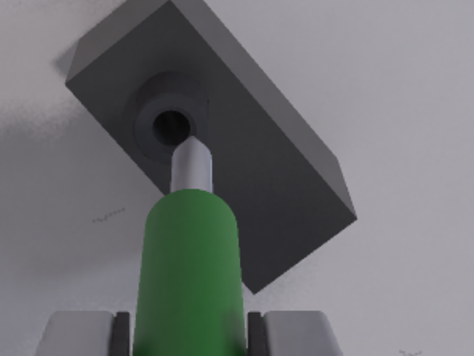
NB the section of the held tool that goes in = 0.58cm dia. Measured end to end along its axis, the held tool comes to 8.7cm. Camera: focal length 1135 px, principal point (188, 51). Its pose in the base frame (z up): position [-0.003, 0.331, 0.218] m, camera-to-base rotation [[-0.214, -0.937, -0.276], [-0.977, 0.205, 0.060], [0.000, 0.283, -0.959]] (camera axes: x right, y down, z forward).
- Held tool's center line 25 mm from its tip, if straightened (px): (192, 204)

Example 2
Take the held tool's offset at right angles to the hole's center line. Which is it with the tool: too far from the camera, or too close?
Too close to the camera, 3.0 mm.

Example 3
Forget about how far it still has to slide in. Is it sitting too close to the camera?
Yes
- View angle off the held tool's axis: 21°
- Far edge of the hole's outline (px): (170, 148)
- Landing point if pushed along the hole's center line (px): (192, 113)
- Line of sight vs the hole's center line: 20°
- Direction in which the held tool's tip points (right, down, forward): [0.01, -0.28, 0.96]

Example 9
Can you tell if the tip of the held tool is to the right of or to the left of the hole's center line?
Right

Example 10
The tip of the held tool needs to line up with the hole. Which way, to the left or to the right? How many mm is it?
Left, 3.4 mm

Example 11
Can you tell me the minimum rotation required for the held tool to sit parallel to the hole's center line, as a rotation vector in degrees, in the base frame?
[0, 0, 0]

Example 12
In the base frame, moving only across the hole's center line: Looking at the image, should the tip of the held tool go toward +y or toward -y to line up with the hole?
+y
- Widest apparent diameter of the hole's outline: 38 px
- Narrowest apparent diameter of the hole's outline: 36 px
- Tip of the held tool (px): (192, 138)

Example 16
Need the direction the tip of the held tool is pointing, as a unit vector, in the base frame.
[0.00, -0.01, -1.00]
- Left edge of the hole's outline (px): (152, 130)
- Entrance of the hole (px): (171, 130)

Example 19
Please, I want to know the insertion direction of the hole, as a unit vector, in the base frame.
[0.00, 0.00, -1.00]

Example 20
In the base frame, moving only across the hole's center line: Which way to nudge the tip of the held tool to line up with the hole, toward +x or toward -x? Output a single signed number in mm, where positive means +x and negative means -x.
-2.2
